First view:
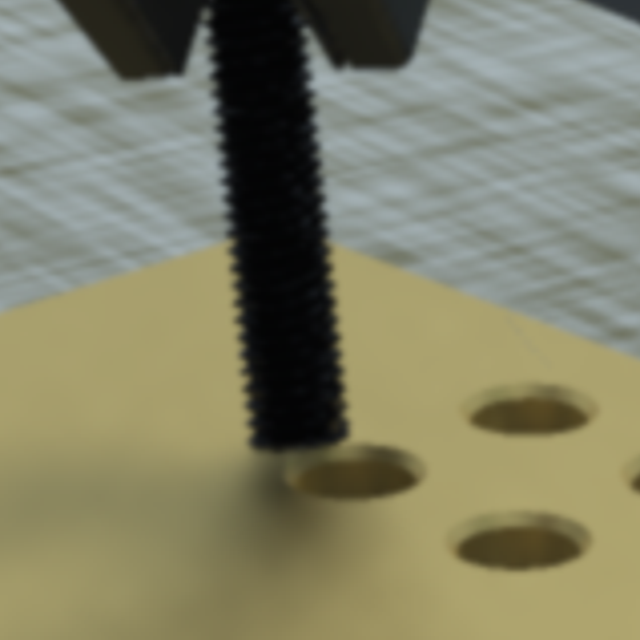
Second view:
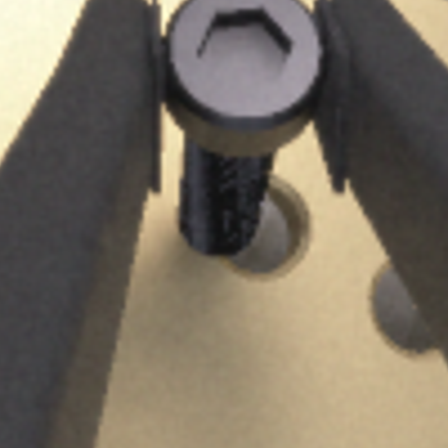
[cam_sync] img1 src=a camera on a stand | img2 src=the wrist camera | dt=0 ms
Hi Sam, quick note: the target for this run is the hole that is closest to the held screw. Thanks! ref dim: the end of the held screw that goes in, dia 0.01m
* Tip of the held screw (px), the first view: [300, 442]
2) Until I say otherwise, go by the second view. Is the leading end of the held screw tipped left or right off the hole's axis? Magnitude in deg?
Right, 9 degrees
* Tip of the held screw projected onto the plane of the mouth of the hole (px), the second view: [214, 222]
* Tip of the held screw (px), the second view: [217, 219]
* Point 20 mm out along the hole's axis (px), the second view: [302, 196]
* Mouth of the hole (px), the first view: [355, 471]
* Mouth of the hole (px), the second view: [259, 225]
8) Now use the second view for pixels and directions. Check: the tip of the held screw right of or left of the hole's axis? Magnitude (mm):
Left, 5.7 mm
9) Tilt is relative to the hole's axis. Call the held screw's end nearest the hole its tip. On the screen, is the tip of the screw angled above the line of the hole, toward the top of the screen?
No
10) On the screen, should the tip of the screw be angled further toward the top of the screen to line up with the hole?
Yes
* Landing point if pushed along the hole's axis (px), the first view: [300, 462]
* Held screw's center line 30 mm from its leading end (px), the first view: [265, 118]
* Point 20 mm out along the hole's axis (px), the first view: [351, 266]
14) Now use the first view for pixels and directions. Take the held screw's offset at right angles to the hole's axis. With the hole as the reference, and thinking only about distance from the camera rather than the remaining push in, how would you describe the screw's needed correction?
Closer to the camera
